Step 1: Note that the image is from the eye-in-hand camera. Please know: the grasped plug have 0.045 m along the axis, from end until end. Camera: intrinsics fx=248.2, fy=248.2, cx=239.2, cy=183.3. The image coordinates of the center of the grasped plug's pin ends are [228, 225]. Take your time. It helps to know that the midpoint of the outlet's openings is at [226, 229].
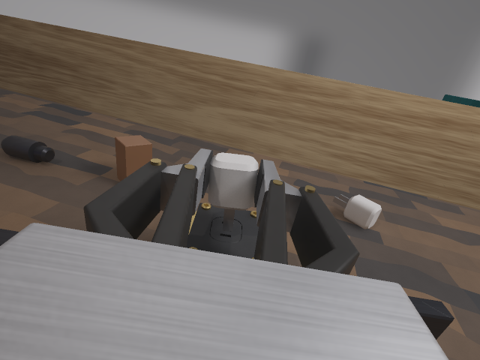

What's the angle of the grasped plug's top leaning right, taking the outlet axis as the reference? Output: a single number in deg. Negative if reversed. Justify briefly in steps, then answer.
Tip at [228, 225]
30 mm back along its center line: [232, 182]
If it were straight, that would be at [235, 184]
The difference has a component of 3.3 px left
At about 1.69 px/mm, that's 3.3 / 1.69 = 2.0 mm
Its top leans asin(2.0 / 30) = 4° that way, so its tip points right
=> -4
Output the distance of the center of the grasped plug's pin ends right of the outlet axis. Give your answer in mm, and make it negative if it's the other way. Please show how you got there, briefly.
Tip at [228, 225], outlet at [226, 229]
Gap along the axis ≈ 3.5 mm
Pushed straight in, it lands at [227, 229]
Its miss has a component of 1.3 px right
Scale that way ≈ 1.54 px/mm
Offset = 1.3 / 1.54 = 0.8 mm
=> 0.8
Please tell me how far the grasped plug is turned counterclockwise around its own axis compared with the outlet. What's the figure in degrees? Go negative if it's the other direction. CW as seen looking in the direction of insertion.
-1
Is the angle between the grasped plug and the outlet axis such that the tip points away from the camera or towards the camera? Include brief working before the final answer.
Tip at [228, 225]
30 mm back along its center line: [232, 182]
If it were straight, that would be at [235, 184]
The difference has a component of 1.3 px away from the camera
At about 0.77 px/mm, that's 1.3 / 0.77 = 1.7 mm
Its top leans asin(1.7 / 30) = 3° that way, so its tip points towards the camera
=> Towards
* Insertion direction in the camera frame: [-0.17, 0.88, 0.45]
